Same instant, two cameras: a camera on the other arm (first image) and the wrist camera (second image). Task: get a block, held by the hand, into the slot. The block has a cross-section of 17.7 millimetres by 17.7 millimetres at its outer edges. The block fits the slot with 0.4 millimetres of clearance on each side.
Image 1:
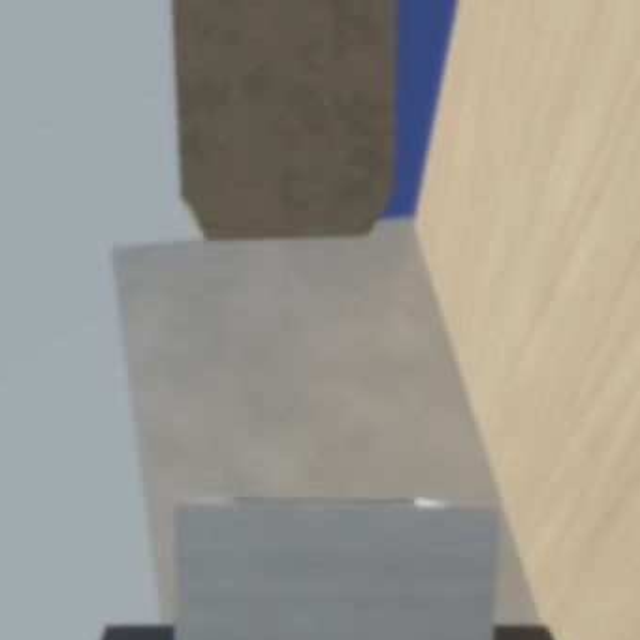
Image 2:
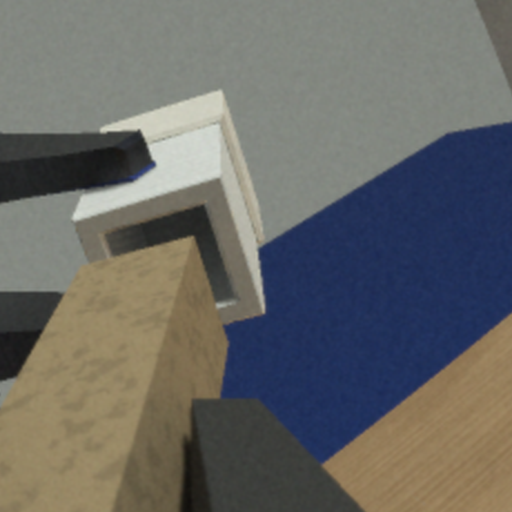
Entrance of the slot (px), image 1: (328, 500)
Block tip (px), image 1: (286, 224)
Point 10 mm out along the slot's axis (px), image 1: (331, 394)
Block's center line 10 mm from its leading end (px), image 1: (284, 100)
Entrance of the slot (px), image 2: (170, 267)
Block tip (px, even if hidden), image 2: (155, 302)
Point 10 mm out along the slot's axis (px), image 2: (167, 289)
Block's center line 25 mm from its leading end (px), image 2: (129, 380)
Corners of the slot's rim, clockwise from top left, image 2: (103, 235), (204, 205), (235, 299), (137, 326)
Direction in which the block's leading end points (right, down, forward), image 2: [0.15, -0.44, 0.89]
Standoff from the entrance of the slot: 25 mm
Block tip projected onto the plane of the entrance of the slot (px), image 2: (163, 244)
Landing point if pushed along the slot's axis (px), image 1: (282, 500)
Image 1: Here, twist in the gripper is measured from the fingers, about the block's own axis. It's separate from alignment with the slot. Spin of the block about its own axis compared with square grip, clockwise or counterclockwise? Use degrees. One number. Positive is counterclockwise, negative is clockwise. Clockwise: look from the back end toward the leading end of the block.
+19
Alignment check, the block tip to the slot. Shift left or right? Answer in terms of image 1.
Right
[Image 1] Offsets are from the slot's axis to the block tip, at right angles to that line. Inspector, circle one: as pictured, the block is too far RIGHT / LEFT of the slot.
Left
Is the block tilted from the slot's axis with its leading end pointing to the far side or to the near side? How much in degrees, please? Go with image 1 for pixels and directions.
4° to the far side
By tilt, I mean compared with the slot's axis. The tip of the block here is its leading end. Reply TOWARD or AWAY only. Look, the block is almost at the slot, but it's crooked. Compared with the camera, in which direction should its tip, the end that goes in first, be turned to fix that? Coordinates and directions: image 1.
TOWARD
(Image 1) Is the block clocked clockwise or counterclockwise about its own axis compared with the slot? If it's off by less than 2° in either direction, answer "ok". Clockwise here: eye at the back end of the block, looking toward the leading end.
ok
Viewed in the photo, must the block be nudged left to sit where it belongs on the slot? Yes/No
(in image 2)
No
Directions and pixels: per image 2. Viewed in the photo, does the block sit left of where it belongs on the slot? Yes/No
Yes
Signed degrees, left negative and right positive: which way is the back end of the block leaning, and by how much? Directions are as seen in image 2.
-5°
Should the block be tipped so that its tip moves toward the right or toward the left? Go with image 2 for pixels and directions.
Its tip should move toward the left.
